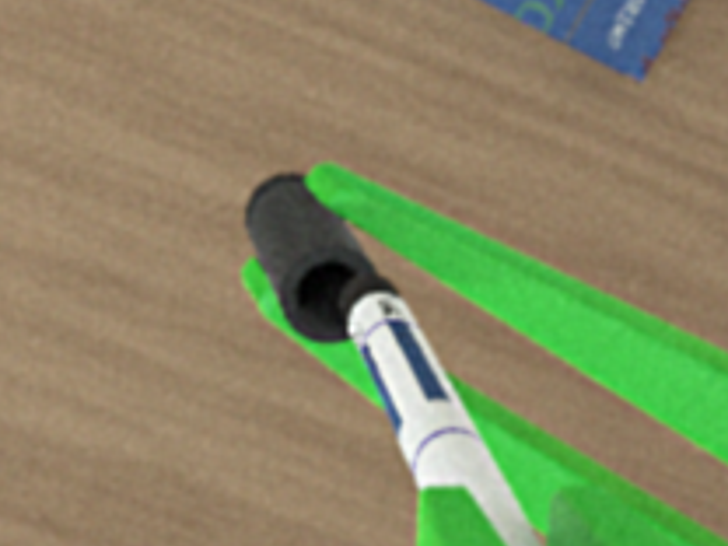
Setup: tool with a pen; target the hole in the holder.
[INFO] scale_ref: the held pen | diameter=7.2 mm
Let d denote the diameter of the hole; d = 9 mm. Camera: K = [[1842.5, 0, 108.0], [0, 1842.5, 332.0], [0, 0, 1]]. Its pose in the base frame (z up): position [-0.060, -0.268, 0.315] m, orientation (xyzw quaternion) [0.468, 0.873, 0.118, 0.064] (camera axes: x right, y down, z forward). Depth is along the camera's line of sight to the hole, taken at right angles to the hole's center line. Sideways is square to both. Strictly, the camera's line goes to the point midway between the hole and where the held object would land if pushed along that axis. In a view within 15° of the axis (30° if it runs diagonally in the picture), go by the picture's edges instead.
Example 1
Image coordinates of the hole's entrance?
(331, 295)
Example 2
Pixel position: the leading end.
(368, 299)
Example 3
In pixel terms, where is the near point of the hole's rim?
(314, 266)
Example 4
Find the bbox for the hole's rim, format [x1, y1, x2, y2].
[296, 261, 366, 329]
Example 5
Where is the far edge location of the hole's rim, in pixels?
(347, 324)
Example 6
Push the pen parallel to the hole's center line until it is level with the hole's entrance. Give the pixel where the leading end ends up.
(358, 283)
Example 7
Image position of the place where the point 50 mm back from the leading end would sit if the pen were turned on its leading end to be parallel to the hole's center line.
(456, 447)
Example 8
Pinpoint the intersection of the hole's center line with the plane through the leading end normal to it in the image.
(339, 311)
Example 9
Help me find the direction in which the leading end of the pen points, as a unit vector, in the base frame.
[-0.03, -0.05, -1.00]
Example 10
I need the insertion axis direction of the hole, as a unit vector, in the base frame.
[-0.01, -0.06, -1.00]
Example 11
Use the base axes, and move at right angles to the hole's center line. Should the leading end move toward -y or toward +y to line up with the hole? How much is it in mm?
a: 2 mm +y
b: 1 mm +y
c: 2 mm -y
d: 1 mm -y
c
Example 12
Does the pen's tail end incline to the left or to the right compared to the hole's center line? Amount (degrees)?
left, 1°
